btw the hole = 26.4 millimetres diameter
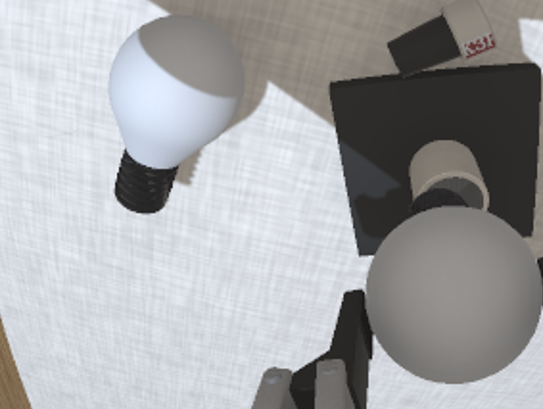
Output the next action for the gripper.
Swing the grasped part's rear end 11° further from the camera, pivoting on its leading end. Shift the grasped part 7 mm to the right and 1 mm nearer to the camera. Then guide it straight in.
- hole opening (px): [452, 204]
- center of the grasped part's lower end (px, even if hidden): [438, 215]
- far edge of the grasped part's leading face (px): [444, 240]
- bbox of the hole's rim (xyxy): [420, 177, 483, 230]
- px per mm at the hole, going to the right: 2.4
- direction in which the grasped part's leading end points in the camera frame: [0.00, -0.45, 0.89]
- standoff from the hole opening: 3 mm
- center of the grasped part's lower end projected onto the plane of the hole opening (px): [437, 211]
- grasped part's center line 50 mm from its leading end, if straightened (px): [457, 302]
